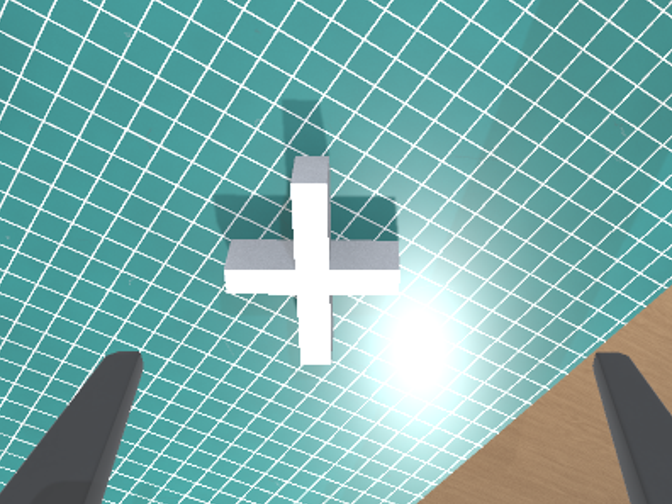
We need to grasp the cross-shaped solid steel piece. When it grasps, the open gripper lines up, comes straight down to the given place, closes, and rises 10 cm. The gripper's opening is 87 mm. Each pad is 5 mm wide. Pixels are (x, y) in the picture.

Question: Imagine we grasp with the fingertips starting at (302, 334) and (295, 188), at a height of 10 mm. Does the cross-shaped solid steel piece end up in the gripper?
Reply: No
